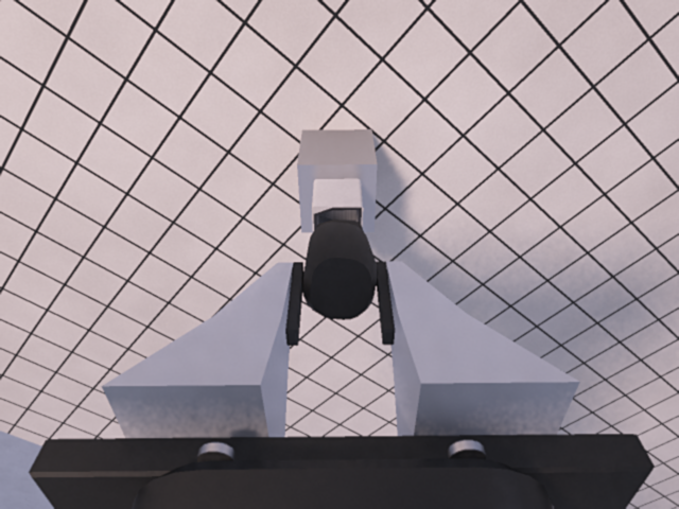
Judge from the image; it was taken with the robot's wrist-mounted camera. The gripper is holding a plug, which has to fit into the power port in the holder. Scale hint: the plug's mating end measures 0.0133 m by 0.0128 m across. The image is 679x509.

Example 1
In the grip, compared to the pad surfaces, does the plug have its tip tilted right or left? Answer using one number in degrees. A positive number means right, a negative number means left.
-1
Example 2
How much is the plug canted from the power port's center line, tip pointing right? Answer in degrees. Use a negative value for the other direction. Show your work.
Tip at [336, 241]
30 mm back along its center line: [339, 269]
If it were straight, that would be at [337, 308]
The difference has a component of 2.2 px right
At about 4.01 px/mm, that's 2.2 / 4.01 = 0.5 mm
Its back end leans asin(0.5 / 30) = 1° that way, so its tip points left
Answer: -1
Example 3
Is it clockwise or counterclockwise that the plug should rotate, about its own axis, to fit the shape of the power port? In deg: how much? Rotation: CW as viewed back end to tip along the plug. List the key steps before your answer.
Across its tip, its midline runs from [315, 239] to [357, 243]
Matched to the power port, that would run from [315, 241] to [358, 240]
So it's rolled about 7° clockwise
Answer: 7° counterclockwise
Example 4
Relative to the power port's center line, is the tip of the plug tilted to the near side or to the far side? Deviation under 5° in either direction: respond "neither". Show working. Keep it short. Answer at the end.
Tip at [336, 241]
30 mm back along its center line: [339, 269]
If it were straight, that would be at [337, 308]
The difference has a component of 33.7 px to the near side
At about 3.05 px/mm, that's 33.7 / 3.05 = 11.0 mm
Its back end leans asin(11.0 / 30) = 22° that way, so its tip points to the far side
Answer: far side
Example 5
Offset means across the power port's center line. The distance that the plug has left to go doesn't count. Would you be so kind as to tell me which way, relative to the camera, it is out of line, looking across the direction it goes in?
Toward the camera
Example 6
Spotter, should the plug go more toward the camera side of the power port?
No
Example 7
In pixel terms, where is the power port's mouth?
[337, 228]
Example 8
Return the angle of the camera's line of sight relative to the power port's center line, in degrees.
33
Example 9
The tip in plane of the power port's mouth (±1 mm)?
no
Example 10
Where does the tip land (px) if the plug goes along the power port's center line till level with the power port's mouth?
[336, 220]
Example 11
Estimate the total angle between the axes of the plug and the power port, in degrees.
22
